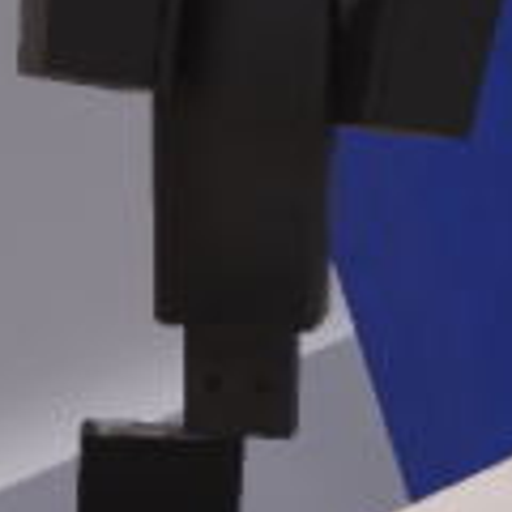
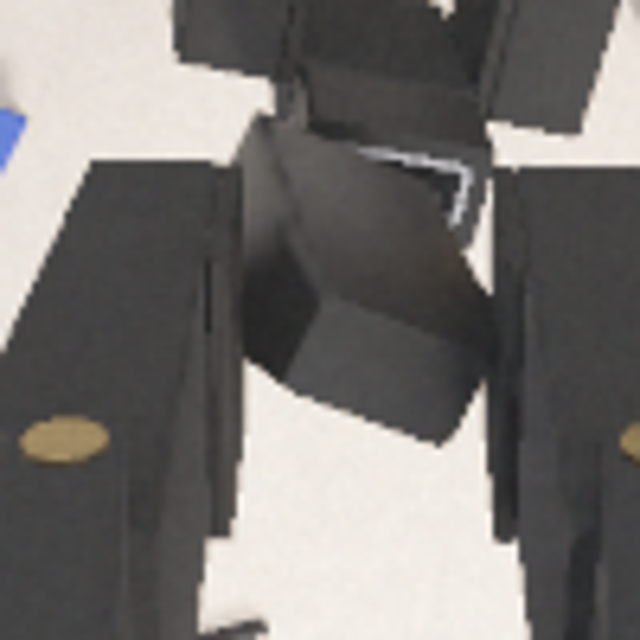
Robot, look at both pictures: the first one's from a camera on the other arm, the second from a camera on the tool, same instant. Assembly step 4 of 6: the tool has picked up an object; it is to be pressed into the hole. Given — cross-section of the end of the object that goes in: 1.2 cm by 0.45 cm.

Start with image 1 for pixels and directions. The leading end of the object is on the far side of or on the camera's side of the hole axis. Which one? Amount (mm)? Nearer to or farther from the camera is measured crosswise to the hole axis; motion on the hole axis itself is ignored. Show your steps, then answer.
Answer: Image 1: tip at (241,432), hole at (162,430)
Image 2: tip at (305,154), hole at (392,185)
Let g be the gap along the axis, d the offset away from image 1's camera, and s the offset to the right in image 1
s ≈ 8.6 mm
In image 1 it looks 0.2 mm out along the axis: 0.98 g + 0.18 d = 0.2
In image 2 it looks -4.6 mm out along the axis: 0.41 g + 0.81 d - 0.42 s = -4.6
Solving: g = 0.5 mm, d = -1.5 mm
Answer: 1.5 mm to the camera's side

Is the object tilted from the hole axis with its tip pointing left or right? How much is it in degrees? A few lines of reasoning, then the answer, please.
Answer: Tip at (241,432)
30 mm back along its center line: (245,140)
If it were straight, that would be at (256,140)
The difference has a component of 11.8 px left
At about 9.86 px/mm, that's 11.8 / 9.86 = 1.2 mm
Its rear end leans asin(1.2 / 30) = 2° that way, so its tip points right
Answer: 2° right

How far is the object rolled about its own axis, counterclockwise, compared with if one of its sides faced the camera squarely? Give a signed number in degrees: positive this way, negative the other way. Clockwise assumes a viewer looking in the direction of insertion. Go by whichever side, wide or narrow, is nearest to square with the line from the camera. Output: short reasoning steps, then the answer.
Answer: Across its tip, its midline runs from (187,428) to (295,435)
Square to the camera, that would run from (186,431) to (296,432)
So it's rolled about 10° clockwise
Answer: -10

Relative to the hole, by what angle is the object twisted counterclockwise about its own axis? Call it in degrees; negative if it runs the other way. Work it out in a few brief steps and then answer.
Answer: Across its tip, its midline runs from (187,428) to (295,435)
Matched to the hole, that would run from (186,432) to (296,432)
So it's rolled about 13° clockwise
Answer: -13

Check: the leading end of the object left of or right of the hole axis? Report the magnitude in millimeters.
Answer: 8.6 mm right

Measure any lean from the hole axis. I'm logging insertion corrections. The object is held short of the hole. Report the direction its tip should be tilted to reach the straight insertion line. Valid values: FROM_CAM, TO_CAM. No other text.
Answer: TO_CAM

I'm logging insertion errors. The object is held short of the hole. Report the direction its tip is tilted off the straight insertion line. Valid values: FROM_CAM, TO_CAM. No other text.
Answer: FROM_CAM

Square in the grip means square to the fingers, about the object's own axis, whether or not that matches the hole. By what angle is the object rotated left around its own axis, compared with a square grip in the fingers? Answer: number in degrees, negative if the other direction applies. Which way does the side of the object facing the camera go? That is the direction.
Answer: 25
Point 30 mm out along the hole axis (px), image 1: (172,140)
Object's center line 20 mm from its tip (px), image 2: (334,232)
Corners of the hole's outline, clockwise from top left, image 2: (331,148), (464,172), (451,221), (319,197)
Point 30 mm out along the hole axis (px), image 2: (428,336)
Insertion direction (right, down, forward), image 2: [-0.12, -0.41, 0.90]
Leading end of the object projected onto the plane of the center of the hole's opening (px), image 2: (304,152)
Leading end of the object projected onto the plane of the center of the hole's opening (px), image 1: (240,436)

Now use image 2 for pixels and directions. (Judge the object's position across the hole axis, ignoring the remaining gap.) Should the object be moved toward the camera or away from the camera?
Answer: away from the camera

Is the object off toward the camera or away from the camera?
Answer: toward the camera
